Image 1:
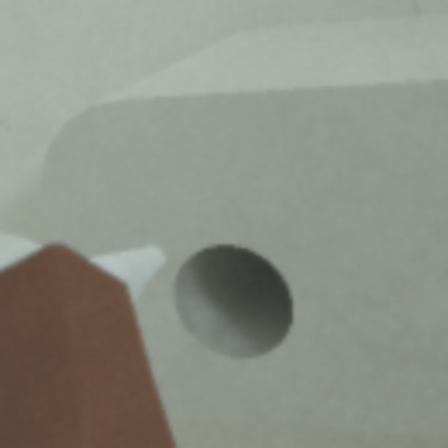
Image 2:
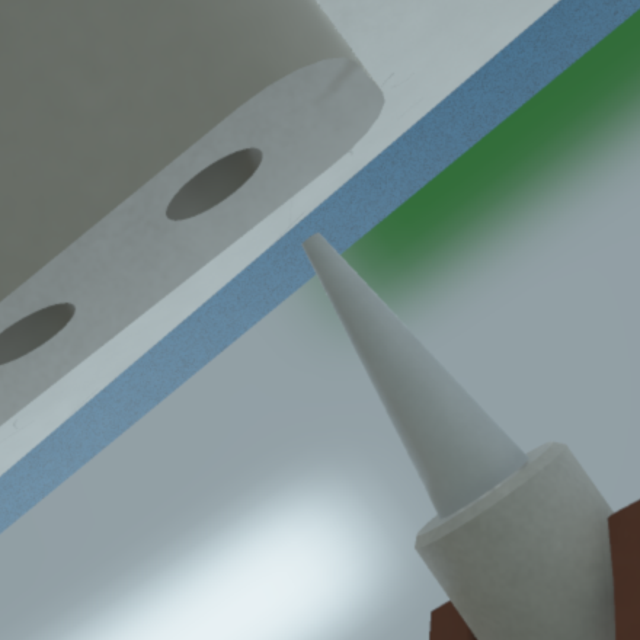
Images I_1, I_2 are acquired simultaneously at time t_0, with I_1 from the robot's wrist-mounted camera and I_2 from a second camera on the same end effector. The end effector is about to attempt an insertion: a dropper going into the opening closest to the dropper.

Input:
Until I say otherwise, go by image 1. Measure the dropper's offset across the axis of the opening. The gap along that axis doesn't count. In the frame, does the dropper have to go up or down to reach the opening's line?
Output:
It has to go down in the frame.

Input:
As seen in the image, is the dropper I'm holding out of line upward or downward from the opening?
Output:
upward

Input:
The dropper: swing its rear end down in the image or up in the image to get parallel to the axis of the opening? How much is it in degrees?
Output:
3 degrees down

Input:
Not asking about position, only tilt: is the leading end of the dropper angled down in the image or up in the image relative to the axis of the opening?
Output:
down

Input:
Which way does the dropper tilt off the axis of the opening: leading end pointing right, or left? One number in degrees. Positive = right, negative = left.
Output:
0
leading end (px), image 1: (153, 257)
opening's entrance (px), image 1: (232, 301)
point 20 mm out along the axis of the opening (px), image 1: (158, 366)
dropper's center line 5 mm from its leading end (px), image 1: (133, 269)
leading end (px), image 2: (310, 238)
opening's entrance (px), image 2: (214, 185)
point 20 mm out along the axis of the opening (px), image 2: (325, 343)
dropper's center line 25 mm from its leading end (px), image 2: (444, 431)
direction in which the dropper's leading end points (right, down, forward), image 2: [-0.57, -0.82, 0.05]
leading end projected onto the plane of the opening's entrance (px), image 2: (264, 173)
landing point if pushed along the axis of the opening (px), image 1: (185, 234)
